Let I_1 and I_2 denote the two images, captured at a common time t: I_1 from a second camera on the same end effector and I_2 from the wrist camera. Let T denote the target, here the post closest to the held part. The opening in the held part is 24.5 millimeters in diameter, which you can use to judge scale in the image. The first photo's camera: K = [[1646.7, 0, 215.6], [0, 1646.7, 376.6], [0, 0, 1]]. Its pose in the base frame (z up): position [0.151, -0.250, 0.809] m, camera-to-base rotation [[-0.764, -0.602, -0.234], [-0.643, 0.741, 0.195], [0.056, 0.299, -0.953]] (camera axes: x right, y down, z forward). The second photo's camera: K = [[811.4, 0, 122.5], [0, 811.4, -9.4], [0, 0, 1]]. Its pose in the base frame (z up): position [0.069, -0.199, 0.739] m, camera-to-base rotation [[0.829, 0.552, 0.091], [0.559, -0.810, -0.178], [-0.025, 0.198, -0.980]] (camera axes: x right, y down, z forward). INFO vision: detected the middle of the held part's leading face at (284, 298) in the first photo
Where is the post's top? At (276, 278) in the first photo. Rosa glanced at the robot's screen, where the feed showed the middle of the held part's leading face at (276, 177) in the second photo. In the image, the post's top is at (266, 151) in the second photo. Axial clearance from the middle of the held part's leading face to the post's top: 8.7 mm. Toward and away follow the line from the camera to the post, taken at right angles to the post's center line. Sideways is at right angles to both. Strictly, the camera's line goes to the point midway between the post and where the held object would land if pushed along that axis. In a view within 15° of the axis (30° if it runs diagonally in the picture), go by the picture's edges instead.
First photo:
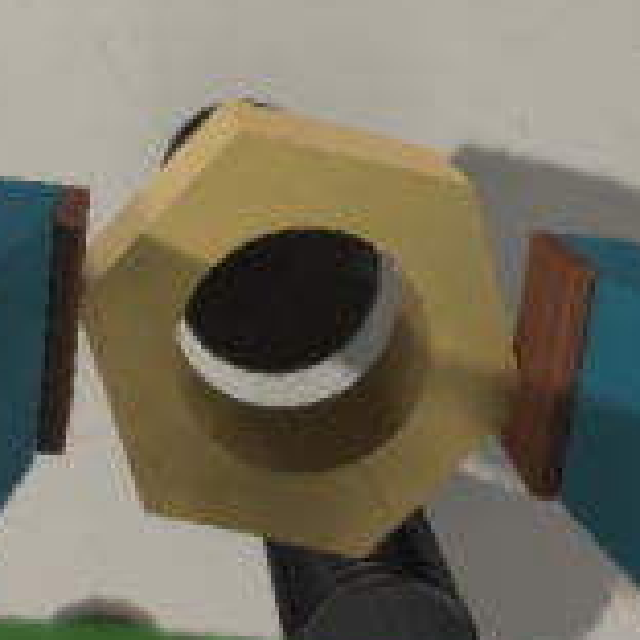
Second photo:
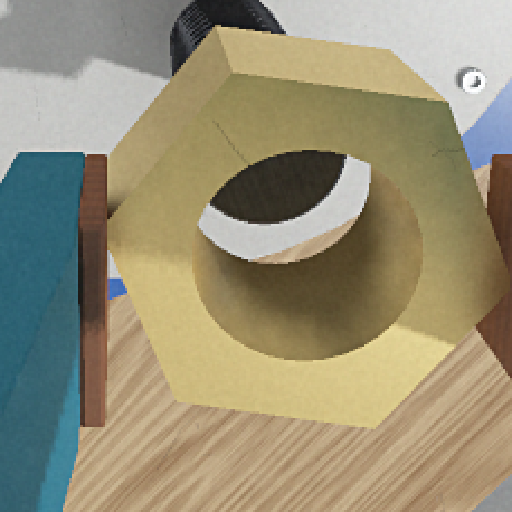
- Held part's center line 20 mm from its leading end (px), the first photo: (304, 352)
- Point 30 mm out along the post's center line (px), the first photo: (305, 355)
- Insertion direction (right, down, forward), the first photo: [-0.06, -0.30, 0.95]
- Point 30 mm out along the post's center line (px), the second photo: (308, 263)
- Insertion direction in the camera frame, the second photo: [0.03, -0.20, 0.98]
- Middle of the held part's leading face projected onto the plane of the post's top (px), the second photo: (266, 151)
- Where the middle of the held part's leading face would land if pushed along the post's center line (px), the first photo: (276, 278)
